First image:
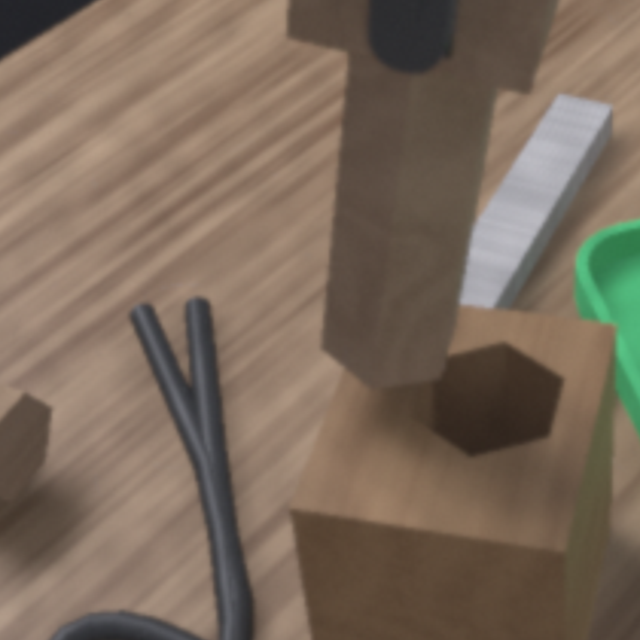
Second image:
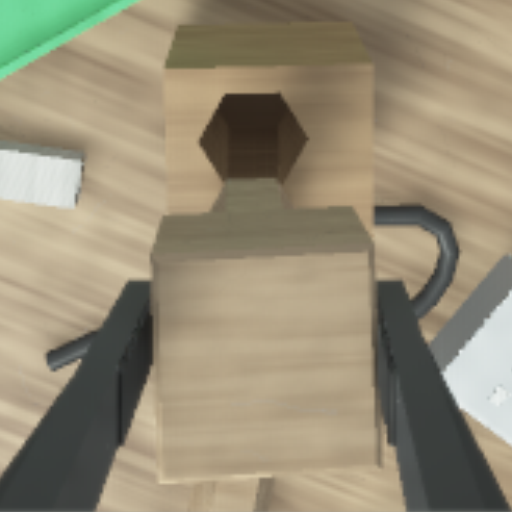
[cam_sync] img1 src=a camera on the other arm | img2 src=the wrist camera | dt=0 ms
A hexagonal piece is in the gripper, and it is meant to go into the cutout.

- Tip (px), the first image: (388, 338)
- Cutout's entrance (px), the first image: (488, 397)
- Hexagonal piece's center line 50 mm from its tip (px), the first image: (421, 99)
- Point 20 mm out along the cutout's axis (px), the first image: (484, 308)
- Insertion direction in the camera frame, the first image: [0.05, 0.75, 0.66]
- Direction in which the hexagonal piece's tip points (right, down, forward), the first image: [-0.11, 0.70, 0.70]
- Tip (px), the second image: (252, 222)
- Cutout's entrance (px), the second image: (253, 140)
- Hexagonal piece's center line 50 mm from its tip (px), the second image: (258, 278)
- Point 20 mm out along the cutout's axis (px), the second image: (253, 168)
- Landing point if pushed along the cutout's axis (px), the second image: (252, 206)
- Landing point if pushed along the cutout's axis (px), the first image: (393, 381)
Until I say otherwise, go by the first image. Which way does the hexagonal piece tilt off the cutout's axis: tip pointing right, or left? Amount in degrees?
Left, 9 degrees
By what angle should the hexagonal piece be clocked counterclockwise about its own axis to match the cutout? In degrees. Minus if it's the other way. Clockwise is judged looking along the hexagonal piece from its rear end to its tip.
-1
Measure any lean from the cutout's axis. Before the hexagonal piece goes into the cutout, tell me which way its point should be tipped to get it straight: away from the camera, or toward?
Toward
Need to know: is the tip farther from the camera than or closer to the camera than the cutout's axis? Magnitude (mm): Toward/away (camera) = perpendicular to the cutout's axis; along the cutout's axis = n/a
Farther, 5 mm
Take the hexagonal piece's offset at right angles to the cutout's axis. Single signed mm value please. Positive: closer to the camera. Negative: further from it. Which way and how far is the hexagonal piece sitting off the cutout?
-5
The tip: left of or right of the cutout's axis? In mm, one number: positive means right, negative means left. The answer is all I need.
-15
